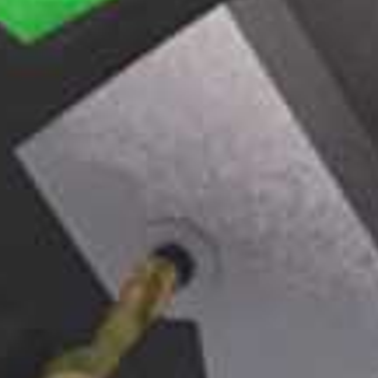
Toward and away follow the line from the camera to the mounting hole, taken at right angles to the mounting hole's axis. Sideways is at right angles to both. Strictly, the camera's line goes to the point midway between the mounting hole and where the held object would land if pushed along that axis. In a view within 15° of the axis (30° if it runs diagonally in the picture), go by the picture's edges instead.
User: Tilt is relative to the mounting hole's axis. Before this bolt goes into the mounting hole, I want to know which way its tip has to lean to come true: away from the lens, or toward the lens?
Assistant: Toward the lens

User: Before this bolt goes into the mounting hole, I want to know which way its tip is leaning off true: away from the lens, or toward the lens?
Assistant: Away from the lens

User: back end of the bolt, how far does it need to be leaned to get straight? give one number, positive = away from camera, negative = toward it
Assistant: +6°

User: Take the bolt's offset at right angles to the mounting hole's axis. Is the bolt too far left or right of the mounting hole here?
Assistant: left

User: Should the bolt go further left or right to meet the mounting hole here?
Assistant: right

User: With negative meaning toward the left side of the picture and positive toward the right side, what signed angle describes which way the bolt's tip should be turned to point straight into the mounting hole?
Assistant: +6°
